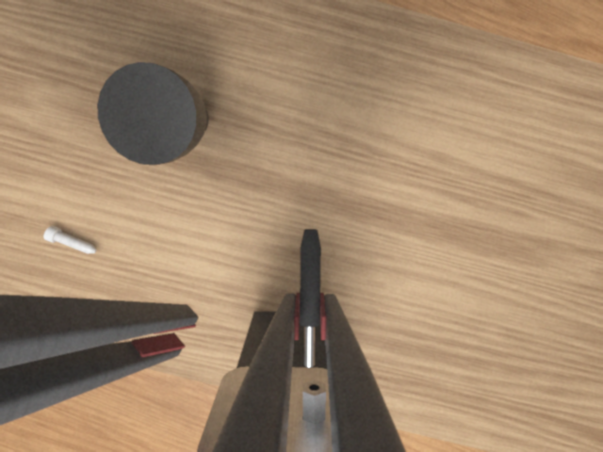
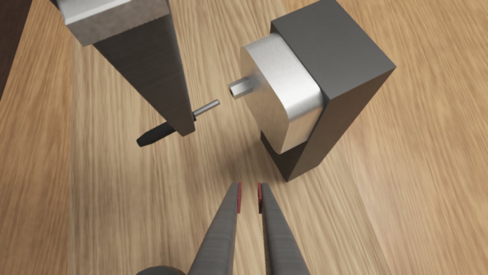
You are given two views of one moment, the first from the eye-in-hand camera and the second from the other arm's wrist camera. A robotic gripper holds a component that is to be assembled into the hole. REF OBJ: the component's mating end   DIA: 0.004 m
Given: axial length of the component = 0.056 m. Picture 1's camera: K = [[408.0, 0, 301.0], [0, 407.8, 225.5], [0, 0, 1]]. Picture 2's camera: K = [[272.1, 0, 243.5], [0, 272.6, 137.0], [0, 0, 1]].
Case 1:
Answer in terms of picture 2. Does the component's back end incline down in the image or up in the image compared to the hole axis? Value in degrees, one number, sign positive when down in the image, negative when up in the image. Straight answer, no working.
+3
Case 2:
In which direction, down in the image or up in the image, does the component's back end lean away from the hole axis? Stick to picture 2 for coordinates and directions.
Down
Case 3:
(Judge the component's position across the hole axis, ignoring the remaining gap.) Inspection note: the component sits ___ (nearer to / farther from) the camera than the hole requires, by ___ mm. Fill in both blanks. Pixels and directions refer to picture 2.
Nearer to, 0.9 mm
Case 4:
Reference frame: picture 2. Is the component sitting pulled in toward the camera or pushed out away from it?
Pulled in toward the camera, 0.9 mm.
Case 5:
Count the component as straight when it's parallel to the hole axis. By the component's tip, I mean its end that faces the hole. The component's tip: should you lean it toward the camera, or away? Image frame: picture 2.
away
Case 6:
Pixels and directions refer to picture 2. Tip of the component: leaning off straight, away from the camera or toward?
Toward
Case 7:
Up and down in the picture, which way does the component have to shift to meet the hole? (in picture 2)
Up
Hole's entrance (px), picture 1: [314, 387]
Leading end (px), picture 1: [309, 366]
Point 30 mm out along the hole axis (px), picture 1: [314, 320]
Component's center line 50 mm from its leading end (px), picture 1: [310, 245]
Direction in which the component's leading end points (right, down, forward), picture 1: [-0.01, 0.99, 0.12]
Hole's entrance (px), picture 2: [231, 92]
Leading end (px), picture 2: [219, 101]
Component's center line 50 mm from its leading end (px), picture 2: [147, 138]
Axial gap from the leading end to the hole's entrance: 9.7 mm
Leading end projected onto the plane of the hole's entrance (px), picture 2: [232, 95]
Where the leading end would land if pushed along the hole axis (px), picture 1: [309, 387]
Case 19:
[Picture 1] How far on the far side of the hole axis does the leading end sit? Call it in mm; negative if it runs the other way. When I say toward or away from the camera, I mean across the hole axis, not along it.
+0.2
